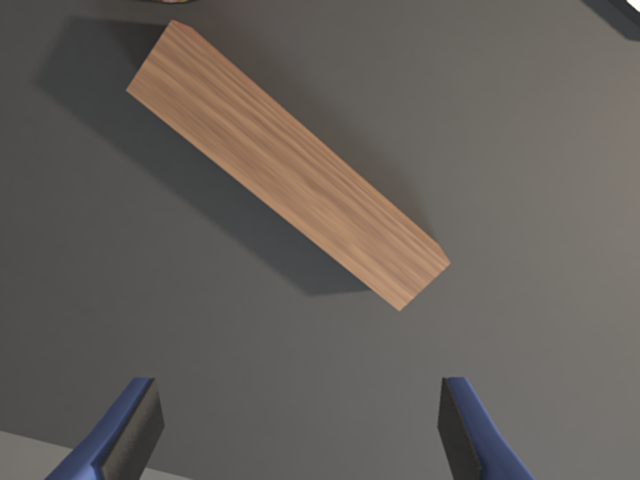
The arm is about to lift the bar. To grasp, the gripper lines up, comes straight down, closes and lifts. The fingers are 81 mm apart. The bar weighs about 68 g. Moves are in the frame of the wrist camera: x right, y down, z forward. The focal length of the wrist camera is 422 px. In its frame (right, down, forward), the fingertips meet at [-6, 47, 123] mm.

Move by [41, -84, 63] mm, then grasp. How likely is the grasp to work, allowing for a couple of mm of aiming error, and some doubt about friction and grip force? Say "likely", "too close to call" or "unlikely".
unlikely

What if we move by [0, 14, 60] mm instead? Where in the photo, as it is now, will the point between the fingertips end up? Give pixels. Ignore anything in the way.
[305, 381]

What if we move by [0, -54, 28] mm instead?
[302, 220]

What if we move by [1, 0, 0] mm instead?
[302, 402]
